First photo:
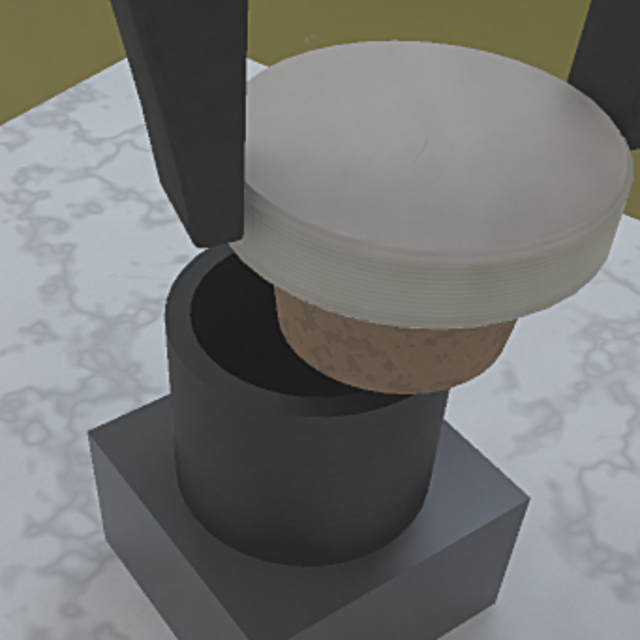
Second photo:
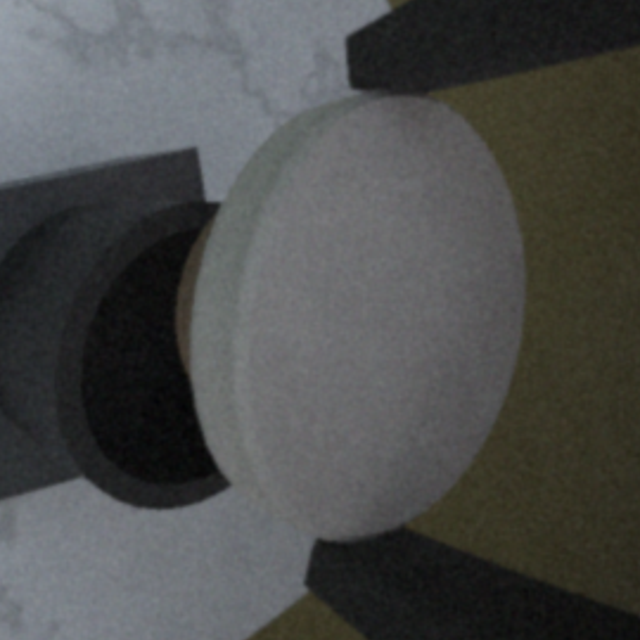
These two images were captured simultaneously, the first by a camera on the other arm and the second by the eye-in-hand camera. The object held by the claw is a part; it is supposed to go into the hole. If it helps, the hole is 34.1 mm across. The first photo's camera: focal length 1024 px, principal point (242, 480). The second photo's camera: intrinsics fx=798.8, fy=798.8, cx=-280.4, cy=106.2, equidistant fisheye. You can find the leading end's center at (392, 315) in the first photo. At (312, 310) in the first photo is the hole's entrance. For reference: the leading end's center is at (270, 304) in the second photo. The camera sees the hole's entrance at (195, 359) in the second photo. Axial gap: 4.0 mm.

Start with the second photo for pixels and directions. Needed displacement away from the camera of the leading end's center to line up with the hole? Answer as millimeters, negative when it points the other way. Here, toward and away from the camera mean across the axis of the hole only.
-7.2
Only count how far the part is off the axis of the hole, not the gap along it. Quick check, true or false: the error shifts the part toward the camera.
False
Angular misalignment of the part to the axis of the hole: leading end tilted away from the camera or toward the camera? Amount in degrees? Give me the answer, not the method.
Away, 1°
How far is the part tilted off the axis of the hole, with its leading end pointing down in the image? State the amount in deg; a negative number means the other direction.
1
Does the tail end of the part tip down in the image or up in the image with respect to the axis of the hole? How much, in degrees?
Up, 1°
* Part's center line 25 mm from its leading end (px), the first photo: (420, 142)
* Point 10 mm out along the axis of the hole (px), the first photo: (316, 251)
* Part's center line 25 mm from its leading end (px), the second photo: (403, 318)
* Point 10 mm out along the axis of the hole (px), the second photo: (238, 373)
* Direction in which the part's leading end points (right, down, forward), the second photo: [0.03, 0.15, 0.99]
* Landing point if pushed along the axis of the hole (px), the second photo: (253, 301)
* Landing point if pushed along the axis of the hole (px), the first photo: (388, 338)
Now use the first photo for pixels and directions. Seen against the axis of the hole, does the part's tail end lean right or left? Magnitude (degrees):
Right, 1°
